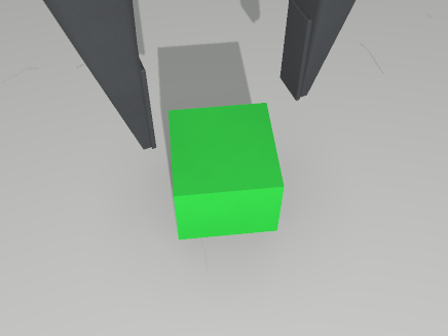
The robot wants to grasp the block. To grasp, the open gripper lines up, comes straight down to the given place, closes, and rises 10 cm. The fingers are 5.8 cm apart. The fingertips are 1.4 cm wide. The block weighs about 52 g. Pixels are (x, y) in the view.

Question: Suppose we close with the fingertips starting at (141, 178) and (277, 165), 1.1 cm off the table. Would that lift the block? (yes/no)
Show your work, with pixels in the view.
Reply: Way in: clear.
The fingers overlap it by 2.3 cm from their tips.
Width at the pads: 4.1 cm
Once gripped, the pads press on it head-on.
Weight: about 52 g
Center of mass: (222, 170), 0.4 cm horizontally from the middle of where it's gripped
The pads can hold that.
Answer: yes
